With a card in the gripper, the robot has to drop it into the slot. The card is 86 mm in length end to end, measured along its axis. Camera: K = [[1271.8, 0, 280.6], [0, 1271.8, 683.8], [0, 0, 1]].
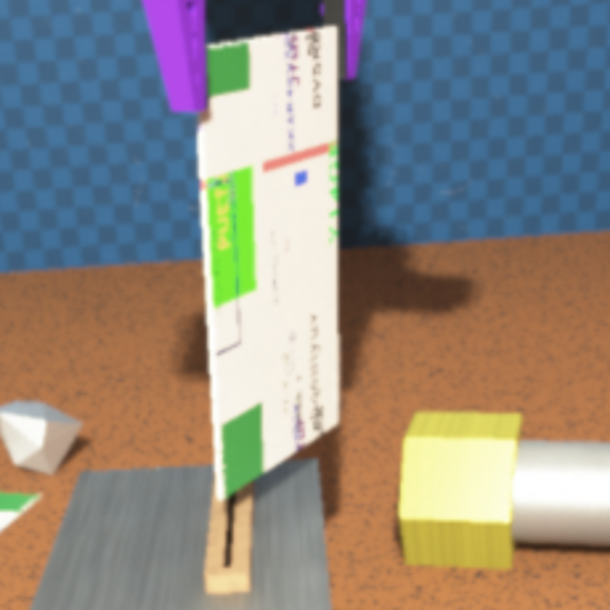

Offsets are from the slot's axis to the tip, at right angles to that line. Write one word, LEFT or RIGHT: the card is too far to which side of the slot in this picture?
RIGHT
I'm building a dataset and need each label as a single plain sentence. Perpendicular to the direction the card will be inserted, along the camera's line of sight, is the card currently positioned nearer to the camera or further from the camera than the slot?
It is positioned further from the camera.
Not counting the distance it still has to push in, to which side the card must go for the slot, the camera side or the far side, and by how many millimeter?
To the camera side, 14.3 mm.
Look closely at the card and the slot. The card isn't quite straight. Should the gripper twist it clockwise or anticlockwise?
anticlockwise
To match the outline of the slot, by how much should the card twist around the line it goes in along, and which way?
Anticlockwise, 30°.
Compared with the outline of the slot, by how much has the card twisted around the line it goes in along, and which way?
Clockwise, 30°.
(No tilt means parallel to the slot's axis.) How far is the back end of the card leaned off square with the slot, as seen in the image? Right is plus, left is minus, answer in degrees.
2°
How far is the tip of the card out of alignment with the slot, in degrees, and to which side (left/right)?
2 degrees, left
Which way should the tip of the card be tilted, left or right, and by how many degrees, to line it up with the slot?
Right, 2 degrees
